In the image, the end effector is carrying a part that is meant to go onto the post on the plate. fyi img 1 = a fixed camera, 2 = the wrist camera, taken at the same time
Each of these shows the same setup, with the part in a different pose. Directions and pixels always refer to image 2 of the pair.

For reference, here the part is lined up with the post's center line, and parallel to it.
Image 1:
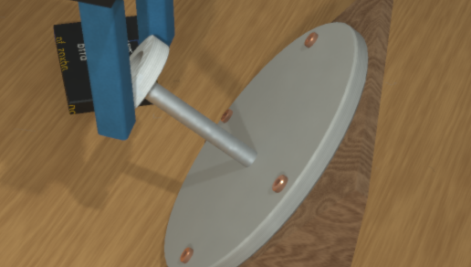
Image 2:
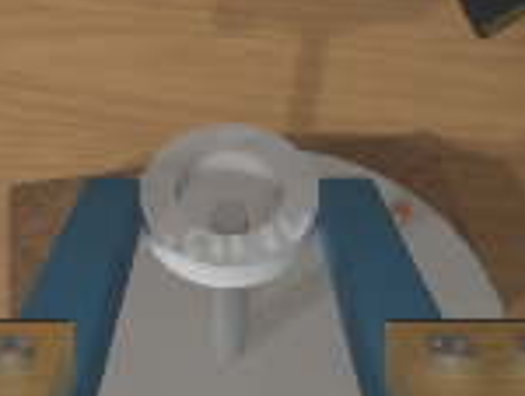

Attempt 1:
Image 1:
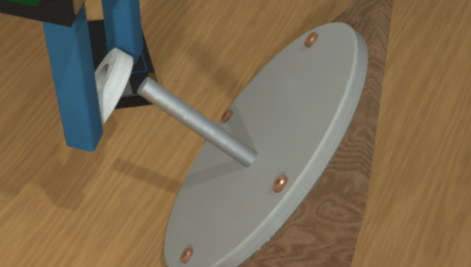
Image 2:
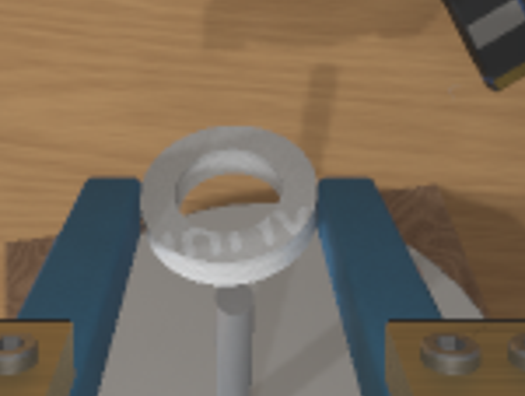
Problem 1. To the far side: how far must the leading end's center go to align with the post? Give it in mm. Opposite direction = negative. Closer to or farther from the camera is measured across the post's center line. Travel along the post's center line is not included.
-13.8
